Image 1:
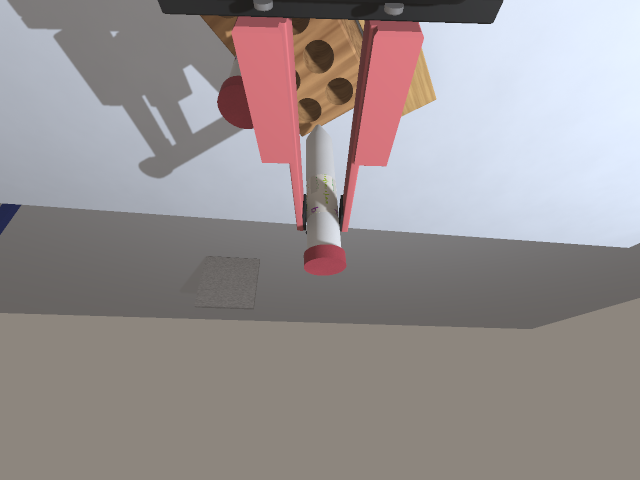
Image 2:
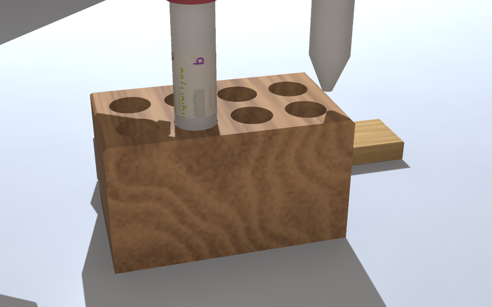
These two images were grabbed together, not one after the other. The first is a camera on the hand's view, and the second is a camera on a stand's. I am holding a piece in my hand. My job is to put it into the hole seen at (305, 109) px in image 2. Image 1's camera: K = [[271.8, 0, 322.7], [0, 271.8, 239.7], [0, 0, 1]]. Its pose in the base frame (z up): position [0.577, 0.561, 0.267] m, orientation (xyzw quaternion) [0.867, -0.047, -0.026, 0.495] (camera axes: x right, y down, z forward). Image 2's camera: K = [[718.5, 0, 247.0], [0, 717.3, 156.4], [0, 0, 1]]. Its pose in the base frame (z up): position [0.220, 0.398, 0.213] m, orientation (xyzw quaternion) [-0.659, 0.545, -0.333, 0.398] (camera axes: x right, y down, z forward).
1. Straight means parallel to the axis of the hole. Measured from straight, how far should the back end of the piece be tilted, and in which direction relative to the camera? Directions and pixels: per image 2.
2°, toward the camera
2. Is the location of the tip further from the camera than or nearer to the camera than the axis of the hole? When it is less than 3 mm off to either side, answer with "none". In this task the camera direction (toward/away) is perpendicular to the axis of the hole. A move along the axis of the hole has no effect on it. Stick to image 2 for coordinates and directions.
Further
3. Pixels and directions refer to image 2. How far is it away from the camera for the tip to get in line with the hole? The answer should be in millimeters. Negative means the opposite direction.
-5.9
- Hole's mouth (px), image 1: [308, 110]
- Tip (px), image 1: [318, 127]
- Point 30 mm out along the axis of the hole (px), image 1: [307, 135]
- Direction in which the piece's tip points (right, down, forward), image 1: [-0.04, -0.86, 0.51]
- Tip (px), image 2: [327, 90]
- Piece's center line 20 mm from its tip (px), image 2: [329, 51]
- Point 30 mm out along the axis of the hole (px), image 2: [308, 52]
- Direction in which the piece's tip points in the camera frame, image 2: [-0.02, 0.90, 0.43]
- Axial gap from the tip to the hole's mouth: 8.4 mm
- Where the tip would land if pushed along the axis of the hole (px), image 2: [326, 105]
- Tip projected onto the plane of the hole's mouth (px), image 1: [318, 120]
